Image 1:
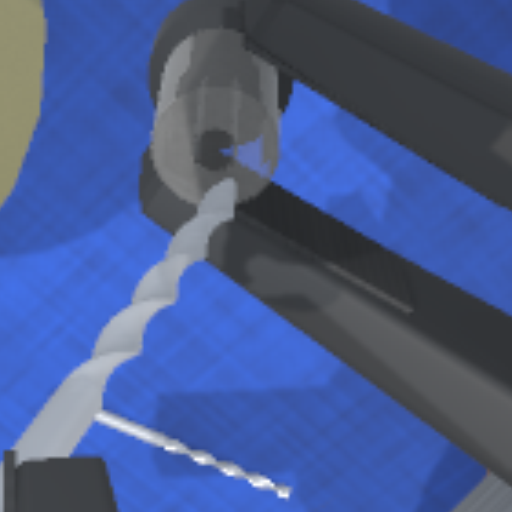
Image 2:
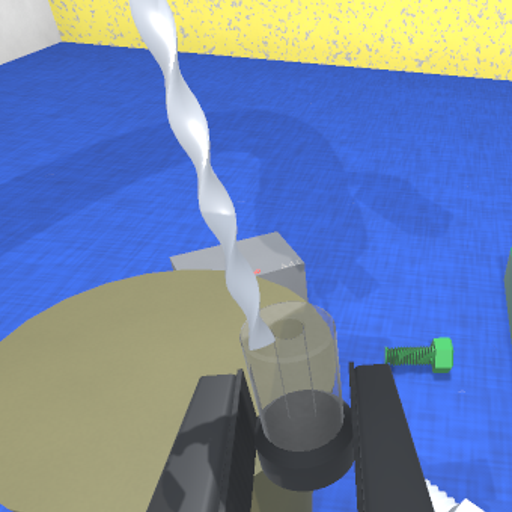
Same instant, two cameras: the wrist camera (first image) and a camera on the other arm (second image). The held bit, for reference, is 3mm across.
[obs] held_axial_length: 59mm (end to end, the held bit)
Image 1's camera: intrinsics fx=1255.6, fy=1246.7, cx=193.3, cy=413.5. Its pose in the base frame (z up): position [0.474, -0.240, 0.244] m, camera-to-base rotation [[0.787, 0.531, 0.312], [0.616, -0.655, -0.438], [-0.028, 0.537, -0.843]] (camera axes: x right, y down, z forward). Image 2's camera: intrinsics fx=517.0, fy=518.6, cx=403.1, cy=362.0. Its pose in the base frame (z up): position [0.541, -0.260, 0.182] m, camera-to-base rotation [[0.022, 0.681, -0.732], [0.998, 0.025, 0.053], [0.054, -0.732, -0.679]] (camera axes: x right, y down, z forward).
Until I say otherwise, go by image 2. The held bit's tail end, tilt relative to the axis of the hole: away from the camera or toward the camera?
Away
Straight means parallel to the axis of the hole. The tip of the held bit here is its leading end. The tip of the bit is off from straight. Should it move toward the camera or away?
away
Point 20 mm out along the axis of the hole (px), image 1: (207, 262)
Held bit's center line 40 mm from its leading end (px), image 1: (34, 460)
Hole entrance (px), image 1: (215, 150)
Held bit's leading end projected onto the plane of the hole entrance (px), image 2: (262, 346)
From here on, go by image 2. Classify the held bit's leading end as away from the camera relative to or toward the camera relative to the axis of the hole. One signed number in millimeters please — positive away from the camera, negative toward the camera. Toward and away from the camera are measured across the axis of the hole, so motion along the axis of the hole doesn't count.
-2
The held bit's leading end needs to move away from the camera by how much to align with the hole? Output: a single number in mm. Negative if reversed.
2
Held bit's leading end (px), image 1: (228, 194)
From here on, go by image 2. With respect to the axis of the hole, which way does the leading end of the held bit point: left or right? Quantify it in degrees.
Right, 6°
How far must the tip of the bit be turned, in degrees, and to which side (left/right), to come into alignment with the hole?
6 degrees, left
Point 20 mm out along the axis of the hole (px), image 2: (256, 148)
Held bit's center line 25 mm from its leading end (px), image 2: (175, 84)
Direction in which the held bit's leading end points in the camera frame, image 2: [0.15, 0.85, 0.51]
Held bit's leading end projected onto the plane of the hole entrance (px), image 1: (228, 192)
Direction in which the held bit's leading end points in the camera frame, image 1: [0.31, -0.54, 0.79]
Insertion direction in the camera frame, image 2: [-0.02, 0.73, 0.69]
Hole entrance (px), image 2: (287, 327)
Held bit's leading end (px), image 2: (262, 344)
